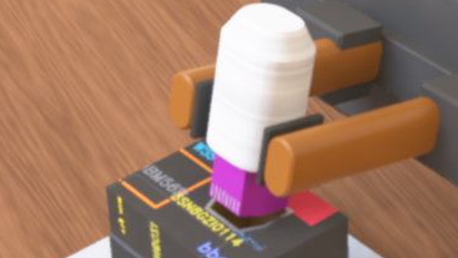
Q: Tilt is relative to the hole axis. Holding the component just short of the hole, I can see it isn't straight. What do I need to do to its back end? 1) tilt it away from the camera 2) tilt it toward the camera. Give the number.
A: 2
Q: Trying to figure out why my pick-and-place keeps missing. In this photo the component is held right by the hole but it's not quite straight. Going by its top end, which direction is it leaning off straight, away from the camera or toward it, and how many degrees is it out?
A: Away from the camera, 8°
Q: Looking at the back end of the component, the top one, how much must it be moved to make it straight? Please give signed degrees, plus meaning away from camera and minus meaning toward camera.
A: -8°
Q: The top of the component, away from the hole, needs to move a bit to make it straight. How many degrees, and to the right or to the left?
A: 10° to the left
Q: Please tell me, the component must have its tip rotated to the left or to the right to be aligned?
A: To the right.
